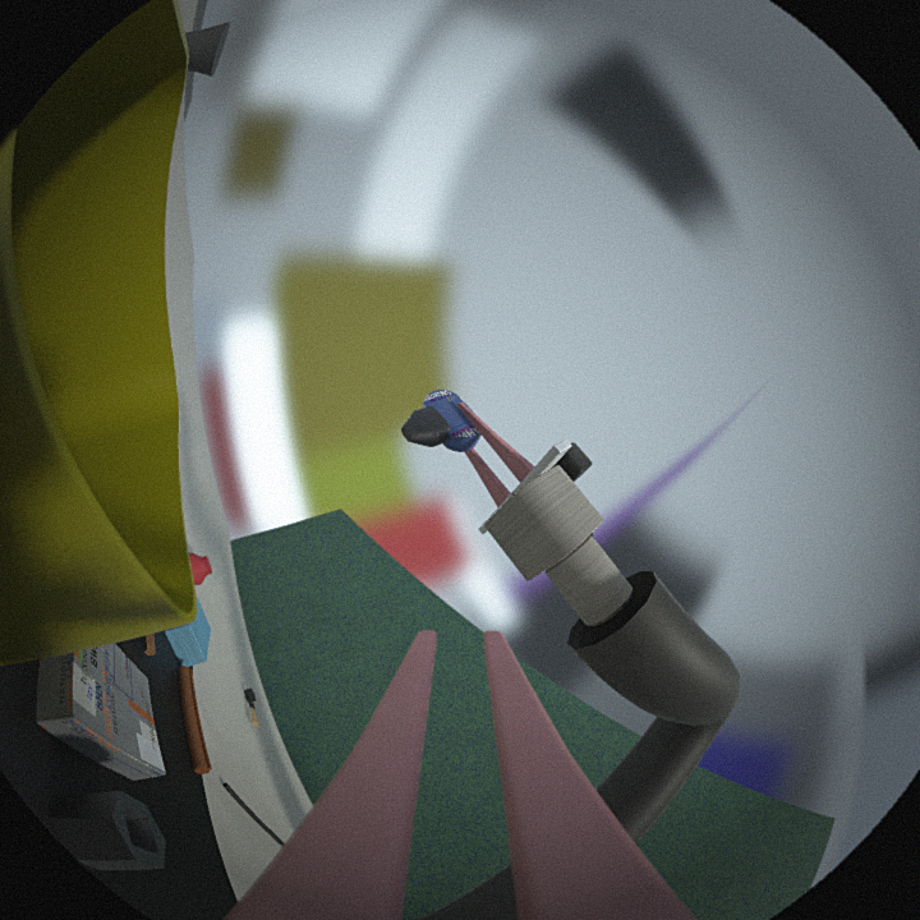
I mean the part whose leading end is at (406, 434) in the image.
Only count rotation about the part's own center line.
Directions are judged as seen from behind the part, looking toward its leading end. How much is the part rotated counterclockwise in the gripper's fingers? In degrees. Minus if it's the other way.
-3

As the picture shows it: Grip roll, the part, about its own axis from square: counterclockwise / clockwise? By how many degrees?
Counterclockwise, 3°
